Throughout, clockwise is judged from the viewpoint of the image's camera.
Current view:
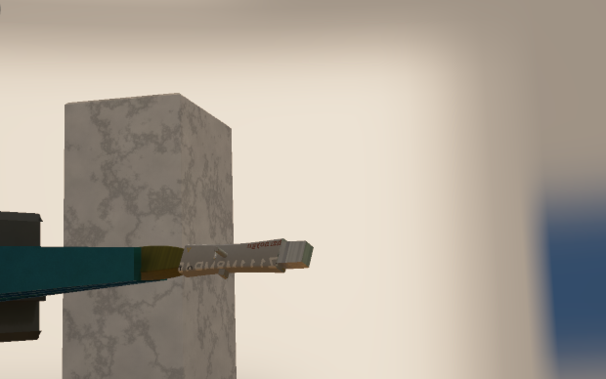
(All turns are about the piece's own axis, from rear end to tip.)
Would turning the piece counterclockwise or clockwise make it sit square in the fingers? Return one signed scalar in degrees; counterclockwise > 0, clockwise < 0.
24
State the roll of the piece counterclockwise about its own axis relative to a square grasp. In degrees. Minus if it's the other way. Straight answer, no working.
-24
